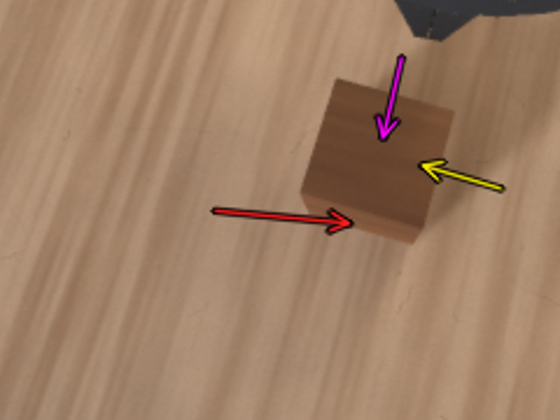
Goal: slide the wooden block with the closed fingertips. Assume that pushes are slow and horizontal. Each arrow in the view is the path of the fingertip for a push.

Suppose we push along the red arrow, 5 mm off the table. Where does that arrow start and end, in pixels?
From (214, 210) to (348, 223)

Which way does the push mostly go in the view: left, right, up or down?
right

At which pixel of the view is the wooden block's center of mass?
(376, 166)

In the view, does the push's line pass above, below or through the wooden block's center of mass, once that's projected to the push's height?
Below it

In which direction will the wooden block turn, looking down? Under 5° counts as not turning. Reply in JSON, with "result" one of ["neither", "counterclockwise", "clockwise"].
{"result": "counterclockwise"}
